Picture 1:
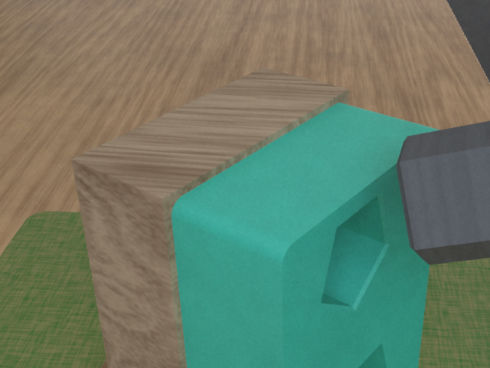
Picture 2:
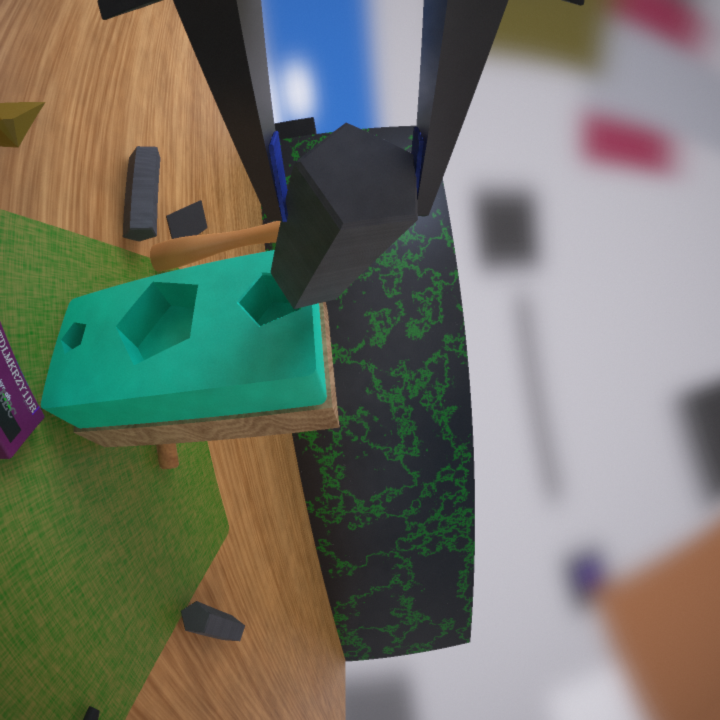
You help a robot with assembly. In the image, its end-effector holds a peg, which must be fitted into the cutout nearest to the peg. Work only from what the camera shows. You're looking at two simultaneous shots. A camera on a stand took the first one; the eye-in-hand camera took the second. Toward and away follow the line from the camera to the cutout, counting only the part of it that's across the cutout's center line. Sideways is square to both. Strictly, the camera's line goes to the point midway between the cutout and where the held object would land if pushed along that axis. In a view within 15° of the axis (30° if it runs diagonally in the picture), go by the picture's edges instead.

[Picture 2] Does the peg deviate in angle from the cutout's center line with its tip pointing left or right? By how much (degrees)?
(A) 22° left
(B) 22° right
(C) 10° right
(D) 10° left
D
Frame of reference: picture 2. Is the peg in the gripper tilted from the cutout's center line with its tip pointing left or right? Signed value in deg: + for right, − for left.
-10
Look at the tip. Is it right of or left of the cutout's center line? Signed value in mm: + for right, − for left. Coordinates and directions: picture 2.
20.8
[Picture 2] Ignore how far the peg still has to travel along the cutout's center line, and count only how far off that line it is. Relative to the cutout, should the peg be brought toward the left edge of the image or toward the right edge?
It should be brought toward the left edge.
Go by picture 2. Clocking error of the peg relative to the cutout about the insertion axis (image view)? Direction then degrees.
CW 6 deg
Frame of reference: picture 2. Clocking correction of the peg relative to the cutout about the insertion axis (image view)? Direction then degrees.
CCW 6 deg
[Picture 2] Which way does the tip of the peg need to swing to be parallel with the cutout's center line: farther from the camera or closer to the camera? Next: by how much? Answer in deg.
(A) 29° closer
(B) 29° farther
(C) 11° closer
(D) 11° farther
A
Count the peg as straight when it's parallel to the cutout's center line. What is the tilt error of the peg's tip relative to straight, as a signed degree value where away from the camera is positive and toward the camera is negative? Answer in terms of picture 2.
+29°
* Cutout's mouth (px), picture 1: (357, 256)
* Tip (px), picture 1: (410, 202)
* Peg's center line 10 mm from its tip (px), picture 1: (450, 196)
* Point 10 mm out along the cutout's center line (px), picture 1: (388, 269)
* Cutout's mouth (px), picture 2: (270, 296)
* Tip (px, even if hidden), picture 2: (307, 276)
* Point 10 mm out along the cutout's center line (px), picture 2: (266, 284)
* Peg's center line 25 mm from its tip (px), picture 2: (316, 259)
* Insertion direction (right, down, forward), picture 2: [0.05, 0.46, 0.89]
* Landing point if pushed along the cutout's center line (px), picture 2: (311, 293)
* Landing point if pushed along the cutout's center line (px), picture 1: (365, 187)
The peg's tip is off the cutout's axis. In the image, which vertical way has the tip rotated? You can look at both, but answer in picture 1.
Down
